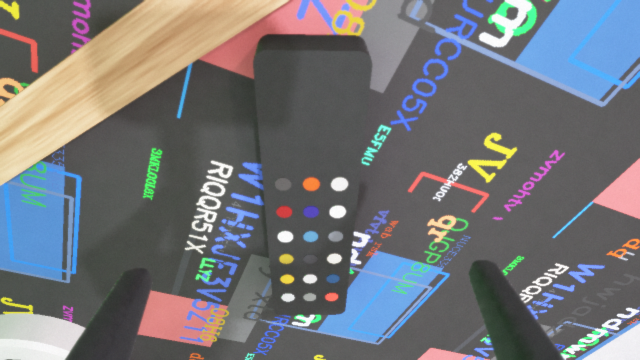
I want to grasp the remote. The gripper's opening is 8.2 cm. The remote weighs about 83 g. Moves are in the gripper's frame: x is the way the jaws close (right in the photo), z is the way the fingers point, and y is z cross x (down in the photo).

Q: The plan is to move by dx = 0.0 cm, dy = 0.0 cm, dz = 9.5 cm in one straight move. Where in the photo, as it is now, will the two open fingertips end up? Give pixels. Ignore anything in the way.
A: (216, 101) and (400, 99)

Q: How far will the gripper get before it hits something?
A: About 8.3 cm
